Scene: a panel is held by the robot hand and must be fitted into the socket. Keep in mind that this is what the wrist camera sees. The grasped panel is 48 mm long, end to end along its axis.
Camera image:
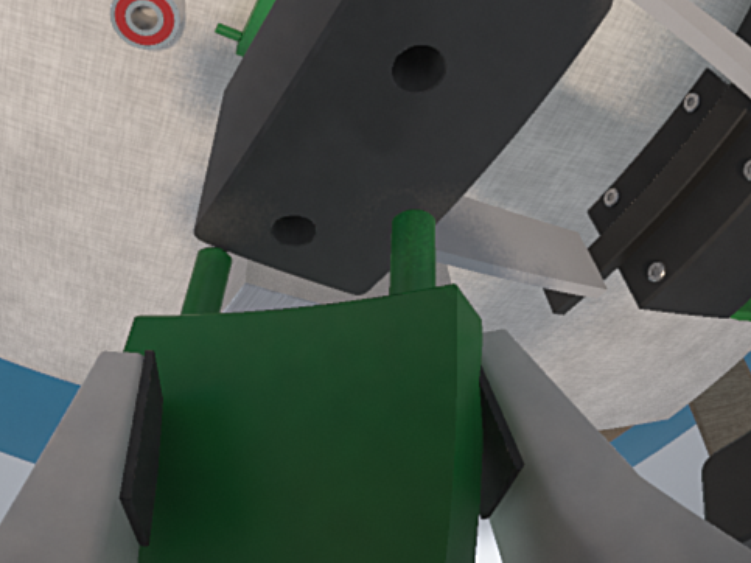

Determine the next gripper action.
Tilt the panel's back end 8° right and 12° towards the camera, pivoting on its leading end. Twist it 32° counterclockwise, as seen from its back end. Shift the panel 6.1 mm right and 10.0 mm towards the camera. Then slide it straight in.

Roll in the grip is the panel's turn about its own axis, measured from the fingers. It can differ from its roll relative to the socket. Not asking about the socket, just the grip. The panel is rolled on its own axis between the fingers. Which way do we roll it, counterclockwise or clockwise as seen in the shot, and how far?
Clockwise, 33°

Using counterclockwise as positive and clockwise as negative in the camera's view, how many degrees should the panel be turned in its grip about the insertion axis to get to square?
-33°

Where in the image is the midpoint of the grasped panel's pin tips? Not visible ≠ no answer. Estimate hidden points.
(306, 239)

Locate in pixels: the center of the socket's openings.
(351, 160)

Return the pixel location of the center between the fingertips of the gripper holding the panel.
(307, 381)

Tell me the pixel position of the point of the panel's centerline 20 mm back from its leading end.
(282, 385)

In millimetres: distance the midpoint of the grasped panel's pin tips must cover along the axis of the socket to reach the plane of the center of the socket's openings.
3.6 mm

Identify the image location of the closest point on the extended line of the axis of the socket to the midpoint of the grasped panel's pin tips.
(353, 180)

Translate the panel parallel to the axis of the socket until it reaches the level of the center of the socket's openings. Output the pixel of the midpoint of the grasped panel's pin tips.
(306, 220)
